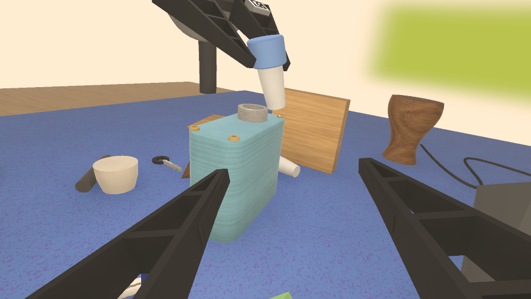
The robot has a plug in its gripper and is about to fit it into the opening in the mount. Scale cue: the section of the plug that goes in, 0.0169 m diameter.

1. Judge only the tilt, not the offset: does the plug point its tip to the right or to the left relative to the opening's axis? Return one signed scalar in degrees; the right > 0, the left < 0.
16
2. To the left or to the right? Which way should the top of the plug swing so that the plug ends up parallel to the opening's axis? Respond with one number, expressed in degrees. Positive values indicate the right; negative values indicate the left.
16
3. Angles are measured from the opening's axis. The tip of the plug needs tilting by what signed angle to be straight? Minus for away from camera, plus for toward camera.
+10°
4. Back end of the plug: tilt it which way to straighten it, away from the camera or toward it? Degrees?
Away from the camera, 10°
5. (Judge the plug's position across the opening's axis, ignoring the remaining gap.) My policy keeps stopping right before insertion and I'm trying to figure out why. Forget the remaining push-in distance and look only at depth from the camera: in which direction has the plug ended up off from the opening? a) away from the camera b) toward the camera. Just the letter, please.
b
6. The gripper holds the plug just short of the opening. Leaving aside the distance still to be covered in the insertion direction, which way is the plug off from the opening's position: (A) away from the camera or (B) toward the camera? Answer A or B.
B
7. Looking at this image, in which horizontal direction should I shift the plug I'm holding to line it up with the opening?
To the left.
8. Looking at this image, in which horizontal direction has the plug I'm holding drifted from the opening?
To the right.
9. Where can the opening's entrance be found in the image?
(253, 106)
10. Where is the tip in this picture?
(276, 106)
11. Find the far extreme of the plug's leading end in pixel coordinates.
(276, 103)
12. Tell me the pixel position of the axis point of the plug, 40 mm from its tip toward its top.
(266, 47)
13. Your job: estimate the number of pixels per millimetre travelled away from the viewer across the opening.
0.2
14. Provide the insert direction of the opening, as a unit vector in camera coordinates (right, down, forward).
[-0.12, 0.93, 0.34]
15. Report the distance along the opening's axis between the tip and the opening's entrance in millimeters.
7 mm
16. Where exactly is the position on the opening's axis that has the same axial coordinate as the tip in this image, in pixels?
(254, 98)
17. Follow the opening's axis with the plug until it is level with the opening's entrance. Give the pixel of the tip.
(275, 115)
